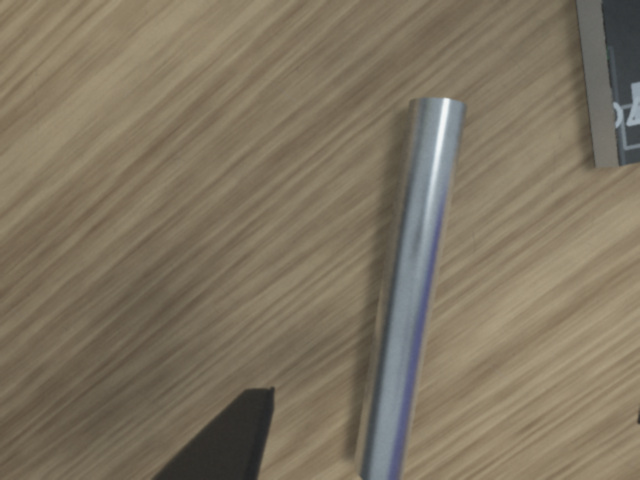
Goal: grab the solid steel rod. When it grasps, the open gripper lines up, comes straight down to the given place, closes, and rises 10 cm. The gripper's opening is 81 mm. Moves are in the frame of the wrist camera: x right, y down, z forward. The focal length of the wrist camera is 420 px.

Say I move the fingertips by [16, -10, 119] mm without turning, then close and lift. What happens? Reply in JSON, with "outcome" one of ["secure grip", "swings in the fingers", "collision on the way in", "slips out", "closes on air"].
{"outcome": "slips out"}
